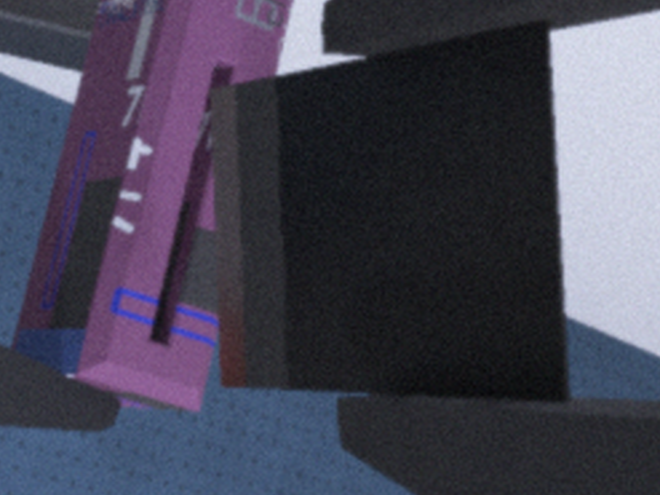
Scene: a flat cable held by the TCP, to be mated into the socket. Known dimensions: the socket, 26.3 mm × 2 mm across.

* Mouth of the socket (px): [194, 199]
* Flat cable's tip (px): [218, 236]
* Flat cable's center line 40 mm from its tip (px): [536, 210]
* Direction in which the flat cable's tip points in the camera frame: [-0.50, 0.11, 0.86]
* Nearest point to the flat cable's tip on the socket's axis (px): [250, 192]
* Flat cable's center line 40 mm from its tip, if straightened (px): [536, 210]
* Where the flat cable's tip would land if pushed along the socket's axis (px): [162, 241]
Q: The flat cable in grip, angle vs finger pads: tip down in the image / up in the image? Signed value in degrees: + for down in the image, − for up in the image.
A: 0
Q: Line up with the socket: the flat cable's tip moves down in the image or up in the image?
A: Up
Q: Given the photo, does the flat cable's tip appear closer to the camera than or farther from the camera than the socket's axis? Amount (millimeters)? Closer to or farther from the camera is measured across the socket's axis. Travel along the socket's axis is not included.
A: Closer, 3.7 mm
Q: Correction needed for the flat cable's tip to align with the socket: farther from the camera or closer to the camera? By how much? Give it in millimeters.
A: Farther, 3.7 mm
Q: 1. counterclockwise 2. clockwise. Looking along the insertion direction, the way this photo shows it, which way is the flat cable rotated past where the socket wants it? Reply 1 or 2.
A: 1
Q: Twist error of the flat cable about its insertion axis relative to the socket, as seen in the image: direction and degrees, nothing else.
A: counterclockwise 18°
